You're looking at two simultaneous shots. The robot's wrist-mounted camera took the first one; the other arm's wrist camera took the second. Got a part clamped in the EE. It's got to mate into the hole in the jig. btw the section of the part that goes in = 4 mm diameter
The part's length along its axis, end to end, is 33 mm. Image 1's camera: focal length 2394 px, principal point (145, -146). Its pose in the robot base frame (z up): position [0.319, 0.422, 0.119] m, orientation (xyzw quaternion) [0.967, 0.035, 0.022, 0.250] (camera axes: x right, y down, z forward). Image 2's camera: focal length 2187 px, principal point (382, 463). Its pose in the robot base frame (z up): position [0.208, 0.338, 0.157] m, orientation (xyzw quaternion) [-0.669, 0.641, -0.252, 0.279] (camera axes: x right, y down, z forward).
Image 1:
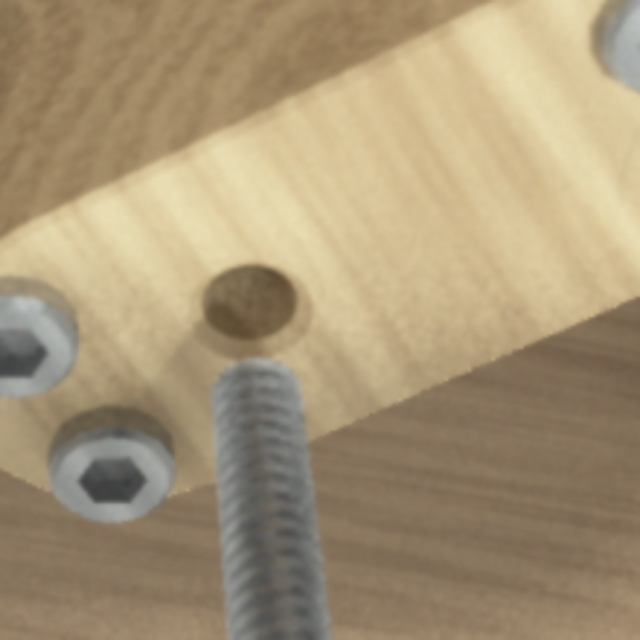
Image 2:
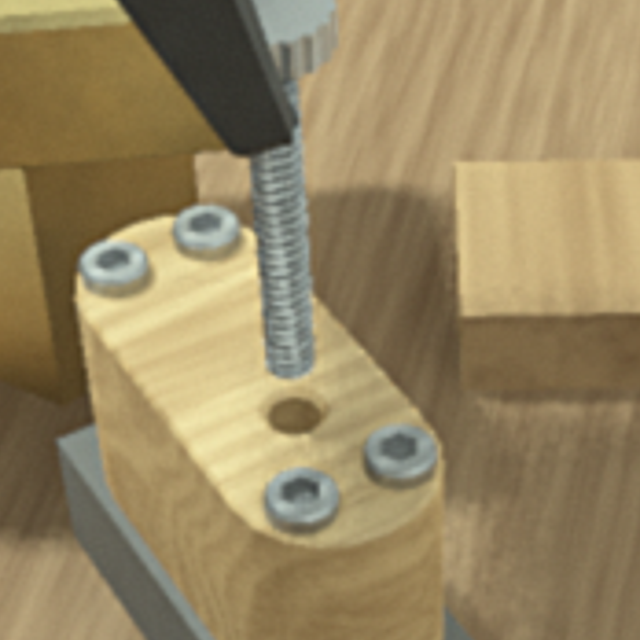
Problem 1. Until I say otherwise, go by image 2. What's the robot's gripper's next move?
It's lined up and straight, so guide it straight in.
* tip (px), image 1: (256, 389)
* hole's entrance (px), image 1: (250, 312)
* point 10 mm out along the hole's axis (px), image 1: (265, 472)
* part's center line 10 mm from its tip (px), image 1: (272, 564)
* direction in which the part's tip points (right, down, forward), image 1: [-0.02, -0.48, 0.87]
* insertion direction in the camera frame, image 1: [-0.02, -0.49, 0.87]
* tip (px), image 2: (290, 364)
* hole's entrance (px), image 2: (293, 410)
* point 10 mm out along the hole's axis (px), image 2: (287, 316)
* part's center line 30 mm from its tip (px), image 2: (267, 40)
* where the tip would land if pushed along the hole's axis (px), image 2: (293, 411)
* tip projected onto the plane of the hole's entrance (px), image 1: (248, 312)
